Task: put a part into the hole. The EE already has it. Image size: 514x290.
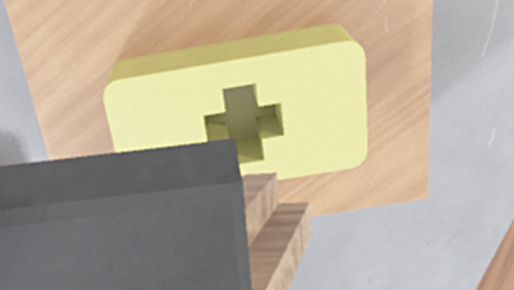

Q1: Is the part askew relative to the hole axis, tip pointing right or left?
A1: Right
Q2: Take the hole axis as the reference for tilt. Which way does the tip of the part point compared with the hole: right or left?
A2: Right
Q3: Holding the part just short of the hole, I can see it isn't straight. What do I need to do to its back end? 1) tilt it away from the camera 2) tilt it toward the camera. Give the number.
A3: 1
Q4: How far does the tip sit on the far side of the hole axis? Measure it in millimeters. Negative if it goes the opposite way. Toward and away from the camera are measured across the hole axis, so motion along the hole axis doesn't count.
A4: 0.3
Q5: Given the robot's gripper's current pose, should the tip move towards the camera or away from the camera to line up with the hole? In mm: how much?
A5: Towards, 0.3 mm
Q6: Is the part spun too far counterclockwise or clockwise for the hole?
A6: Clockwise
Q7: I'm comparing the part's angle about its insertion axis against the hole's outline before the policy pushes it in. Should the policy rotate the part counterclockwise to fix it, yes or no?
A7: Yes.
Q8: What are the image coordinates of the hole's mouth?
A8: [244, 125]
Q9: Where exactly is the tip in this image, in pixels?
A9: [264, 219]
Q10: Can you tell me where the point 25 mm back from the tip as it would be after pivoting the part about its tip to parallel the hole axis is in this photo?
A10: [273, 256]
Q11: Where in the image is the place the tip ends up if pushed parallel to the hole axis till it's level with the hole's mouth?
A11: [241, 126]
